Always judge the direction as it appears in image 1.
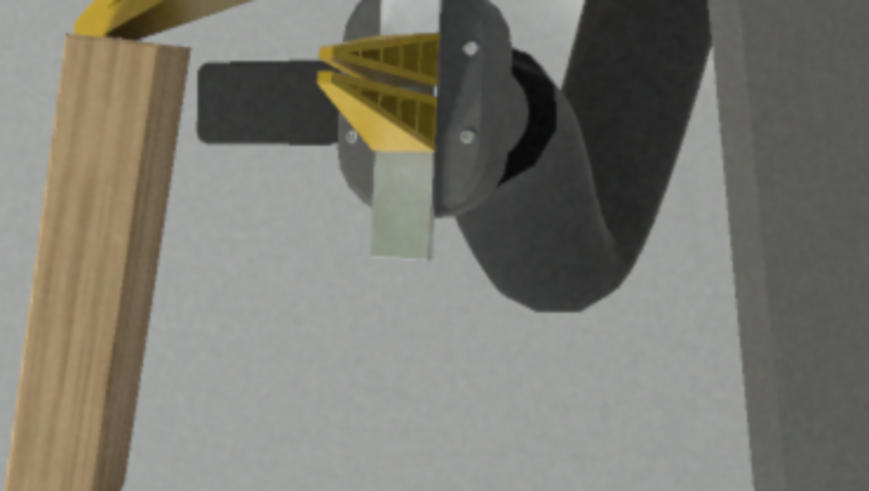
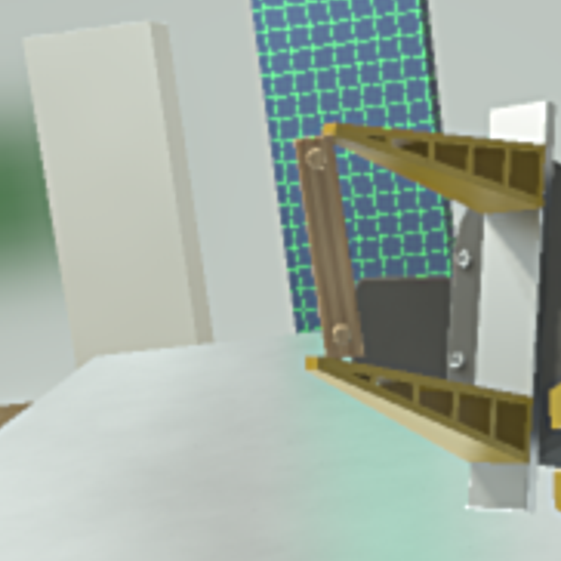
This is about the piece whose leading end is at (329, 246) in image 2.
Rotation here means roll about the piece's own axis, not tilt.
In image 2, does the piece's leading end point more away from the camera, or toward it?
toward
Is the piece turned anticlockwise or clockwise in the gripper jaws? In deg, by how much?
13° clockwise
